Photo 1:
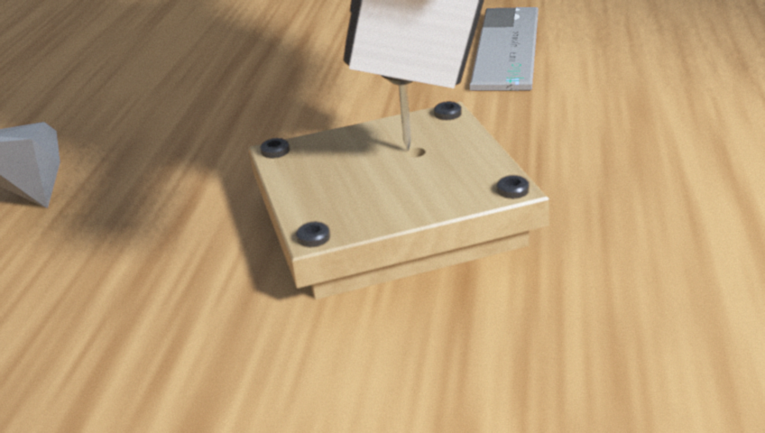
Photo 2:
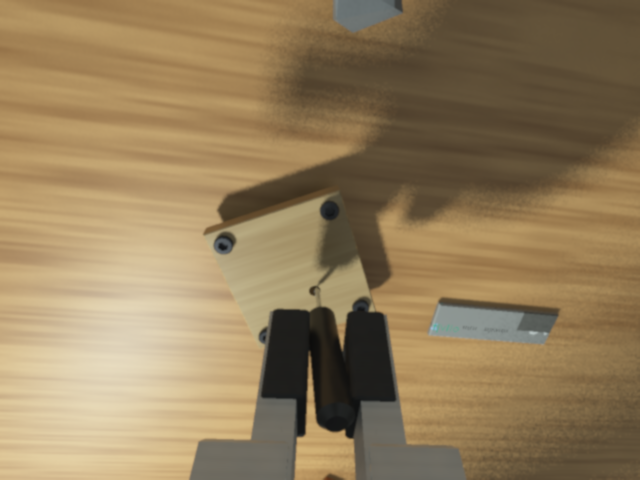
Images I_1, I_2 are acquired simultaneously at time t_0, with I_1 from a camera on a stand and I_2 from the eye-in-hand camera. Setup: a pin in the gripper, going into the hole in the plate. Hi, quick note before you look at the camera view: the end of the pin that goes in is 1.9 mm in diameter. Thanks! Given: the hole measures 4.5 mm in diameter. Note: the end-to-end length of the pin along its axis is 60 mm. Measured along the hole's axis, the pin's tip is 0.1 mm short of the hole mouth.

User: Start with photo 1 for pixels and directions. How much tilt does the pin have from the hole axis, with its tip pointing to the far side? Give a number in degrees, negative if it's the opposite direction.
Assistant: 0

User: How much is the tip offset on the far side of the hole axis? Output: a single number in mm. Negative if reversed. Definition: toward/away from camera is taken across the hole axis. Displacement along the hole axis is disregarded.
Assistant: 1

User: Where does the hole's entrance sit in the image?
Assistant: (415, 152)

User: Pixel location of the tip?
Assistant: (408, 151)

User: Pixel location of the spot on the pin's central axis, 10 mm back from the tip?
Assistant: (404, 111)

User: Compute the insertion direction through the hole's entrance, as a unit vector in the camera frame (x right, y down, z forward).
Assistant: [0.09, 0.84, 0.54]

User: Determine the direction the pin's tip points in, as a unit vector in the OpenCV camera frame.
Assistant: [0.09, 0.84, 0.54]

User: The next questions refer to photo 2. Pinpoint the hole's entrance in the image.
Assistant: (314, 290)

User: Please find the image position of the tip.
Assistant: (316, 287)

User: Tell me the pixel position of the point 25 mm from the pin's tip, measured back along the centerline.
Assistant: (322, 328)

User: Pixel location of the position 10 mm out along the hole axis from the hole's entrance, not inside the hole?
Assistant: (316, 305)

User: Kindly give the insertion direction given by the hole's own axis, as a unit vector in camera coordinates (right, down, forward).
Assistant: [-0.09, -0.41, 0.91]

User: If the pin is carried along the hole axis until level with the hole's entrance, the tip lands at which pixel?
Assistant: (316, 286)

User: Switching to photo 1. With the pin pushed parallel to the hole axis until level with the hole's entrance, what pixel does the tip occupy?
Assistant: (408, 151)
